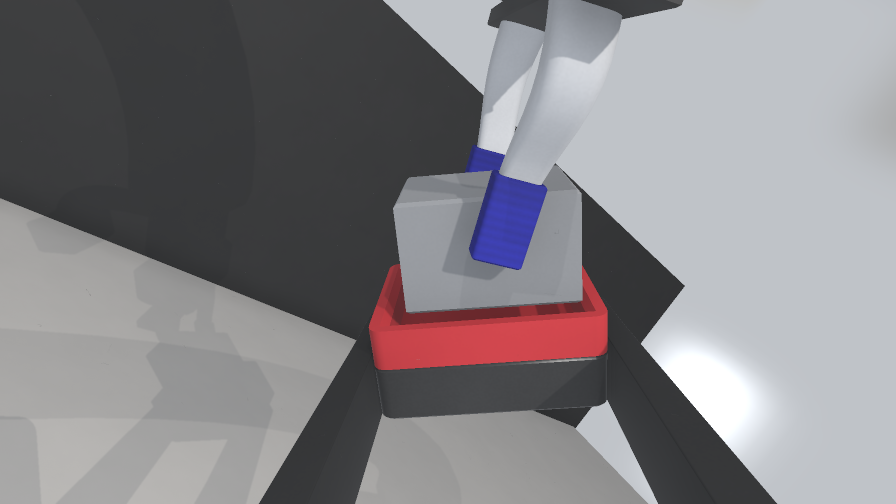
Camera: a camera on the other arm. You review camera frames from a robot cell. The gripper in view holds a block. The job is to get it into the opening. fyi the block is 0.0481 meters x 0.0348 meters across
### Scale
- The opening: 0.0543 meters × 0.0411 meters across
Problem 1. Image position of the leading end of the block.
[490, 284]

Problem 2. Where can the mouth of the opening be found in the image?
[483, 285]

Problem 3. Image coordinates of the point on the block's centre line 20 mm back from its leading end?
[486, 221]

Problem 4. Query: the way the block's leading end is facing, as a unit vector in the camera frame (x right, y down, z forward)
[0.09, 0.94, 0.33]

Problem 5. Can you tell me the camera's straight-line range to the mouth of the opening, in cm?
16.7 cm

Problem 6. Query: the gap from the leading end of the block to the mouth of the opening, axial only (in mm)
1.1

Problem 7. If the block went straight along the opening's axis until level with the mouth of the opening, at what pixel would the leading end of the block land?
[491, 287]

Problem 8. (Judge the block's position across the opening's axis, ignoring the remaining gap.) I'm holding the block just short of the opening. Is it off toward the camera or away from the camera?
It's off toward the camera.

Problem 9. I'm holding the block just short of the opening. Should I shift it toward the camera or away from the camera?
I should shift it away from the camera.

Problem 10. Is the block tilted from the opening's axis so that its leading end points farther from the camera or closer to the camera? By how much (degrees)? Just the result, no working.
0°

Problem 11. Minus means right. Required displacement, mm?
2.2 mm

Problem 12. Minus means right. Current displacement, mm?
-2.2 mm

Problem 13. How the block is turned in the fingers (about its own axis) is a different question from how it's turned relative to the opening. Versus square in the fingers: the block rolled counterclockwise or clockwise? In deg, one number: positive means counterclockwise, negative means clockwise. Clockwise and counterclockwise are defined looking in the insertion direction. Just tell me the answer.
-6

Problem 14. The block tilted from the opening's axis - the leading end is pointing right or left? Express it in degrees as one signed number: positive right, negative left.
0
